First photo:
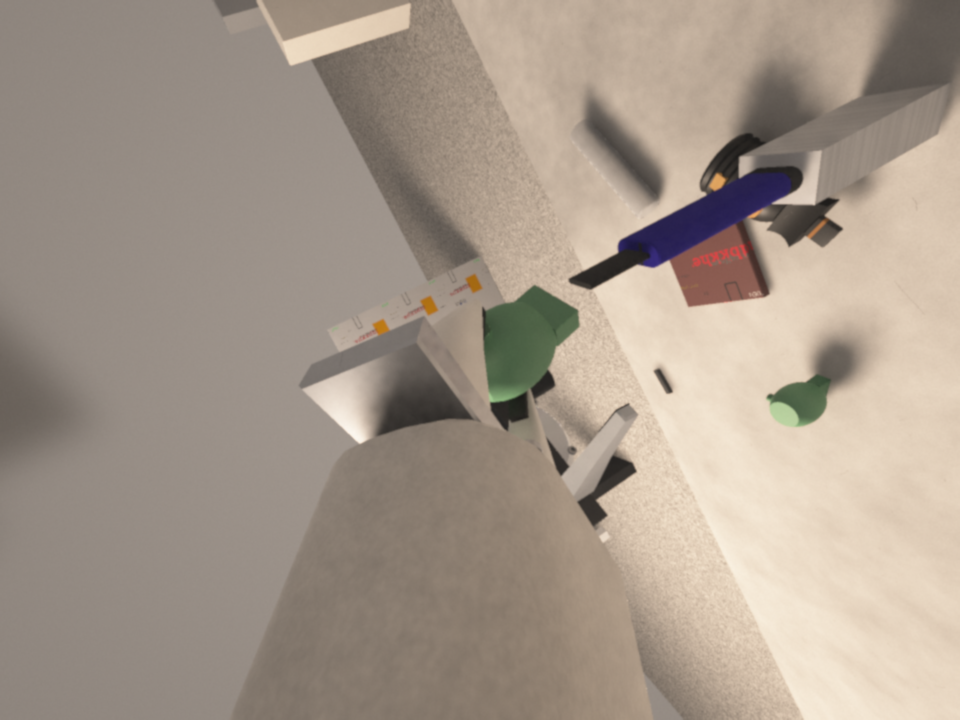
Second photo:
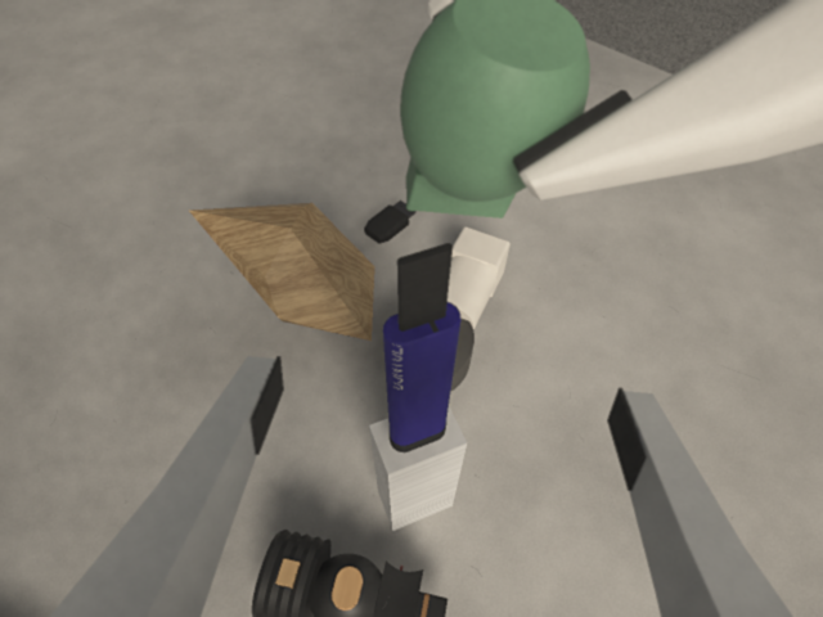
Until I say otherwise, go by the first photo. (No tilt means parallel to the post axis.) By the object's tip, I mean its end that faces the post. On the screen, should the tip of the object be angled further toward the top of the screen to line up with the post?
No

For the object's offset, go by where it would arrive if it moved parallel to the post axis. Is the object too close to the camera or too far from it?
Too close

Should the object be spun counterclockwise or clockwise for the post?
Counterclockwise

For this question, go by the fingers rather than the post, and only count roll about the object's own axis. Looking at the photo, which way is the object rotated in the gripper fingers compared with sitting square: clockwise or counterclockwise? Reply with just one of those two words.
clockwise

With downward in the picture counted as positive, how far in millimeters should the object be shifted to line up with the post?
-3 mm
